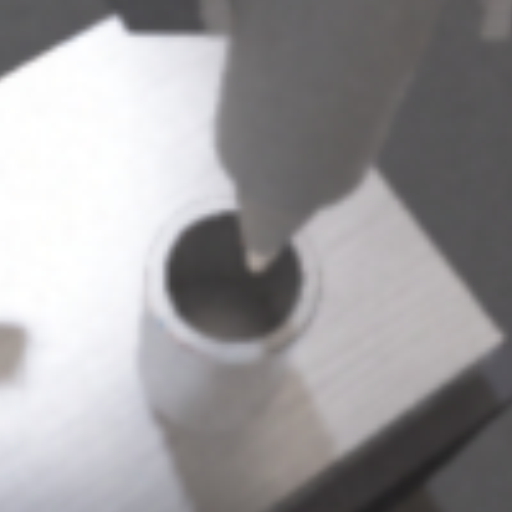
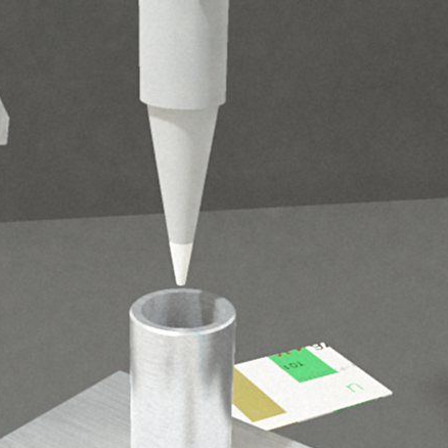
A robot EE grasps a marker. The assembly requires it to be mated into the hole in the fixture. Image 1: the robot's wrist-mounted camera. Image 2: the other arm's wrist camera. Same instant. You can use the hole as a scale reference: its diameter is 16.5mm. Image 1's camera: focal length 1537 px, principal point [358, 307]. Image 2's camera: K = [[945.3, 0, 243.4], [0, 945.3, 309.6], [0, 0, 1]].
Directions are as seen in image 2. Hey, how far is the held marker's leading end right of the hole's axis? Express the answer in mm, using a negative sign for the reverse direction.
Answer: -0.5
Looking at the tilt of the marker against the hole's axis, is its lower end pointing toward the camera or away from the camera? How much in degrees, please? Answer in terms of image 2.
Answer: 0 degrees
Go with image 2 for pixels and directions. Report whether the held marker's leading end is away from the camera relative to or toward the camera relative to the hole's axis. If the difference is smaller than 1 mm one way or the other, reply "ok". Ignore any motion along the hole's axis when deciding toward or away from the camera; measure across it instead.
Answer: Away
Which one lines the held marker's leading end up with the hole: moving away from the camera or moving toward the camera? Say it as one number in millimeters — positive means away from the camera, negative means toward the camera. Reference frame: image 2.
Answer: -2.0
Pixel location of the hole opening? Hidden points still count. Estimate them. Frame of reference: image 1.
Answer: [233, 276]
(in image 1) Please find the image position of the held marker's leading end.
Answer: [255, 264]
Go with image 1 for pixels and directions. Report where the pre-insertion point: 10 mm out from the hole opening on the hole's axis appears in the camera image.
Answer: [241, 247]
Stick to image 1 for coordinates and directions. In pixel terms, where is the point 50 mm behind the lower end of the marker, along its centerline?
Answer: [315, 68]
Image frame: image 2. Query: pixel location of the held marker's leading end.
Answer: [180, 283]
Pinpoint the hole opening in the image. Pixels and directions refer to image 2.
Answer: [183, 309]
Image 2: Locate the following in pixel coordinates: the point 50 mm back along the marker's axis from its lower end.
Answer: [183, 19]
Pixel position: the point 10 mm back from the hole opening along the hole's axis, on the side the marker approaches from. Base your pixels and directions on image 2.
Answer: [183, 262]
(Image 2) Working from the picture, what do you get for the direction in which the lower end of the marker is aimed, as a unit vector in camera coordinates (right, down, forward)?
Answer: [-0.04, 0.90, 0.43]
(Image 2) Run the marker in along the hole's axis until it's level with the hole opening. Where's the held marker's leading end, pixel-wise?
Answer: [180, 305]
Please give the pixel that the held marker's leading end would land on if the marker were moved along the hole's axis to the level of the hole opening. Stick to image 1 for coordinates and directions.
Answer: [251, 277]
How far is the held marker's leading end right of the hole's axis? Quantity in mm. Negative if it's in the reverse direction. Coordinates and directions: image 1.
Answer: +2.1
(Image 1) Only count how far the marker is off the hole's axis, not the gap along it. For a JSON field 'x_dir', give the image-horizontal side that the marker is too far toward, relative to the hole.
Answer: right
